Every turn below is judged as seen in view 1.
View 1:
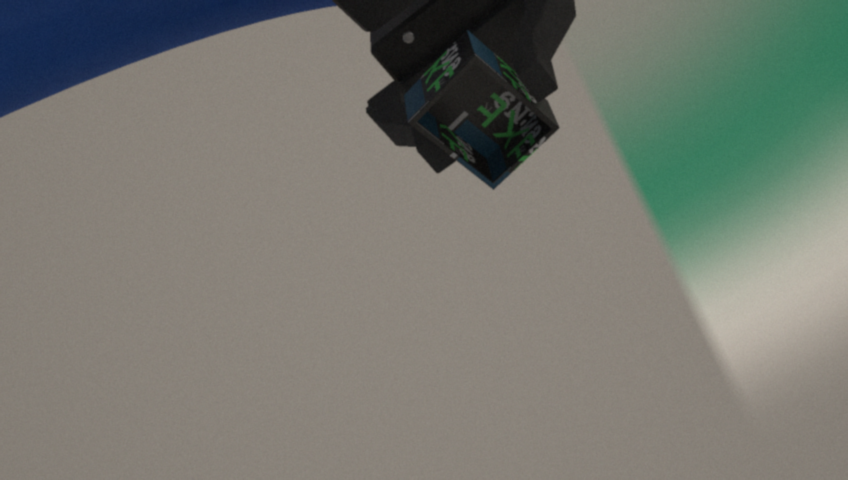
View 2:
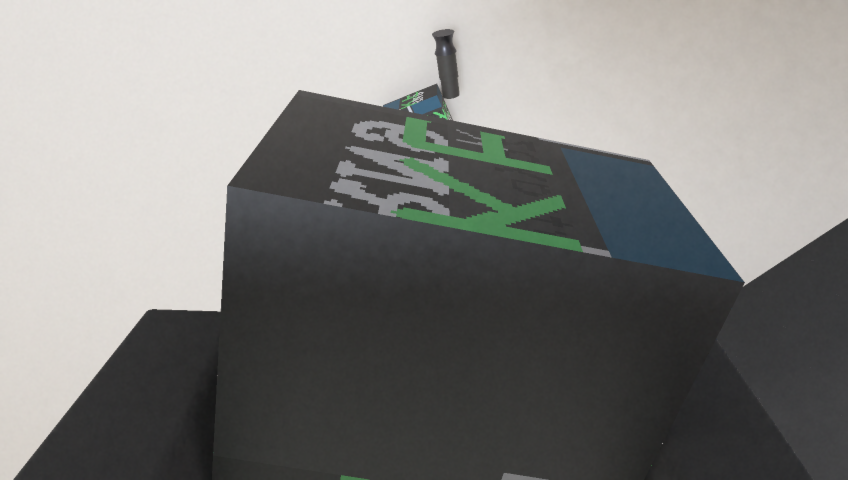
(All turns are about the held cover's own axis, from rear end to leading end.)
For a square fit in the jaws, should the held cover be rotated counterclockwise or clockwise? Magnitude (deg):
Clockwise, 10 degrees
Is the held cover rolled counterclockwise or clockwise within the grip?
Counterclockwise
